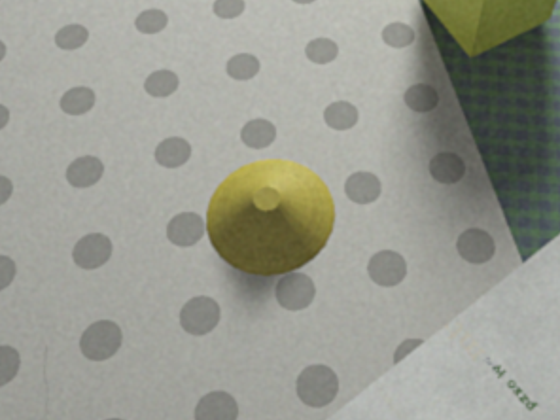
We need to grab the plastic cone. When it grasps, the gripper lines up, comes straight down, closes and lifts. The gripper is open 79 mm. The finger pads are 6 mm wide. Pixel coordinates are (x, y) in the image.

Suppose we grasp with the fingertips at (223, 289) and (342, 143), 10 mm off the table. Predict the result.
It slips out of the fingers as they lift.
